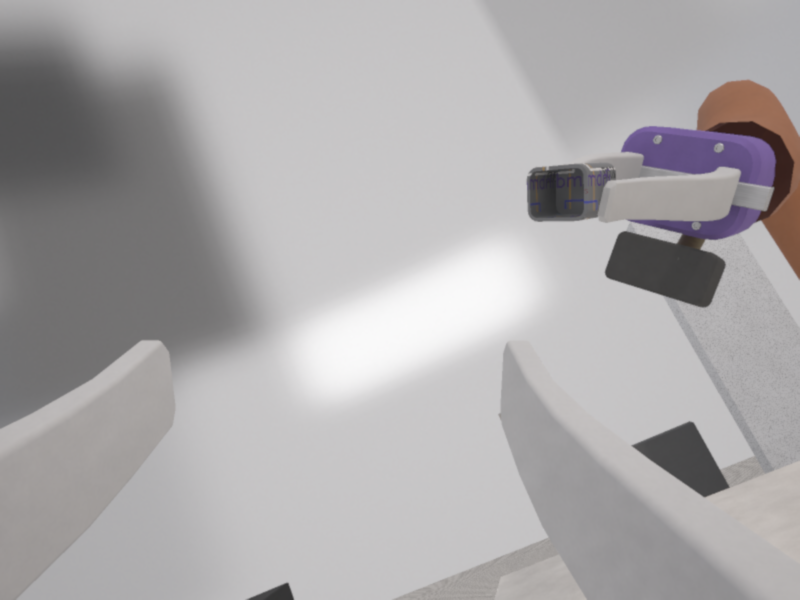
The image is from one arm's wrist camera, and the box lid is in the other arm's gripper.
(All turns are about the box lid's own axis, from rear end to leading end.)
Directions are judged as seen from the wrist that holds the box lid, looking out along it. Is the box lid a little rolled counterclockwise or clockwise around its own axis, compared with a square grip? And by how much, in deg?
Clockwise, 14°
